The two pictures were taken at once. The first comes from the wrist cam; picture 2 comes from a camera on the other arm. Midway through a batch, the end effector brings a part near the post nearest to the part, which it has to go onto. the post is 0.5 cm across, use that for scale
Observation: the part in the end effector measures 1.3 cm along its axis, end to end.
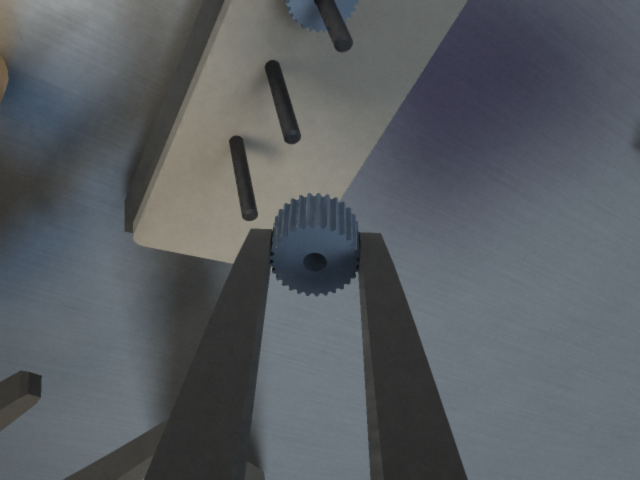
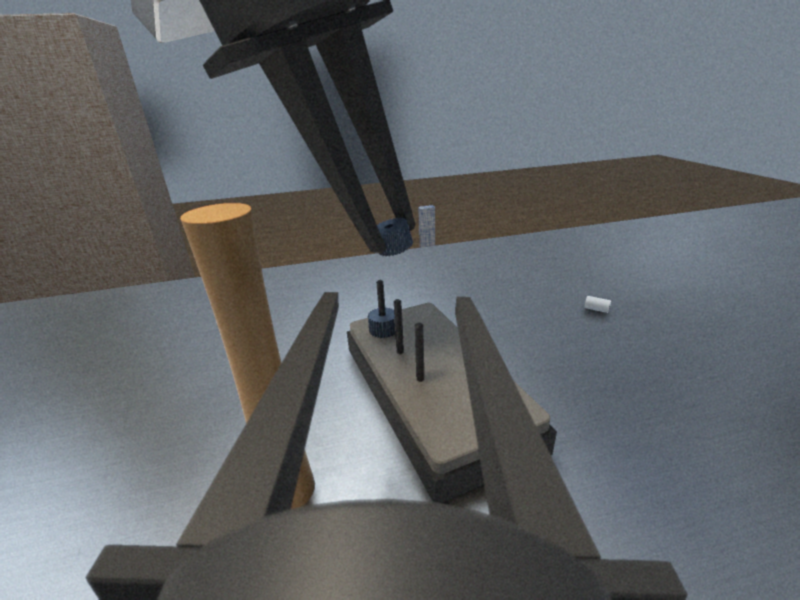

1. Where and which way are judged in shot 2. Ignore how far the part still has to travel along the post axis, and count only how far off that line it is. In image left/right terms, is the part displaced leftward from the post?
No
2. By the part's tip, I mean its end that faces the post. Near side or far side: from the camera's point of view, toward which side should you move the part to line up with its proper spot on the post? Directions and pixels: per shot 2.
Far side
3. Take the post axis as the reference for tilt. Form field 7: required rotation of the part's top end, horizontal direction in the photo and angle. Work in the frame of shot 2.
Right, 15°
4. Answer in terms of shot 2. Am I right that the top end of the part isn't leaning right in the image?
Yes
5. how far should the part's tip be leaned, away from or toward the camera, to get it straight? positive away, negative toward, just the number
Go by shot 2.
-3°
